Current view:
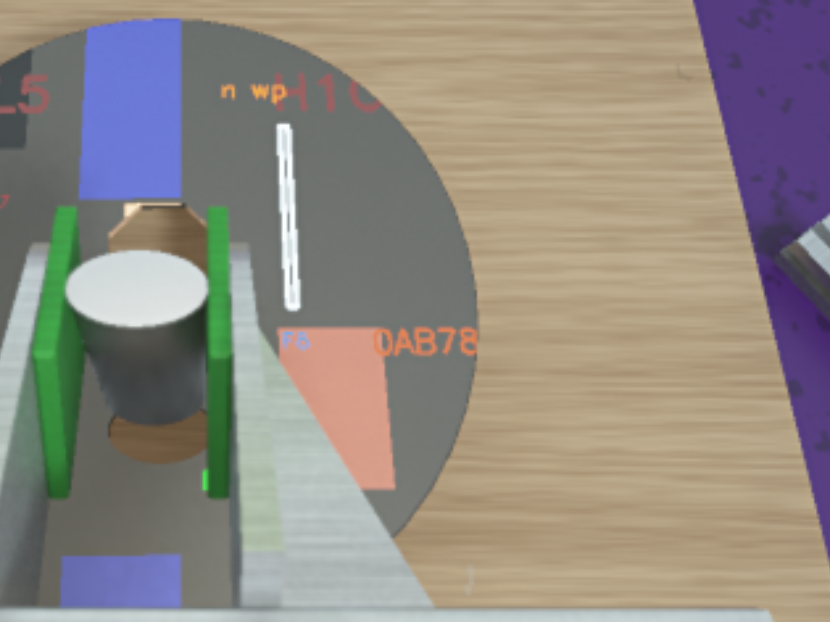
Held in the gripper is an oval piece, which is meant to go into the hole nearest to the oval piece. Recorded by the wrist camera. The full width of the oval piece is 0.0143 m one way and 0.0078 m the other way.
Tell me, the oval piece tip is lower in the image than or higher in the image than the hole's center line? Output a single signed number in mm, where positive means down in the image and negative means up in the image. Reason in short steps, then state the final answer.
Lower end at [154, 397], hole at [161, 429]
Gap along the axis ≈ 13.5 mm
Pushed straight in, it lands at [157, 415]
Its miss has a component of 14.4 px up in the image
Scale that way ≈ 6.75 px/mm
Offset = 14.4 / 6.75 = 2.1 mm
Answer: -2.1
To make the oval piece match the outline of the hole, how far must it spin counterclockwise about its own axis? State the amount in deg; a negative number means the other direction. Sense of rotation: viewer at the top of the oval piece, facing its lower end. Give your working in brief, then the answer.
Across its lower end, its midline runs from [105, 397] to [204, 396]
Matched to the hole, that would run from [105, 397] to [204, 396]
So it's rolled about 0°
Answer: 0
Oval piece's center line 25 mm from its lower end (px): [147, 354]
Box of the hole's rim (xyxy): [108, 397, 213, 463]
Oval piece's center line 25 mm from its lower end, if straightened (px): [147, 354]
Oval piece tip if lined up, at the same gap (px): [158, 412]
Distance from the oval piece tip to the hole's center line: 2.2 mm
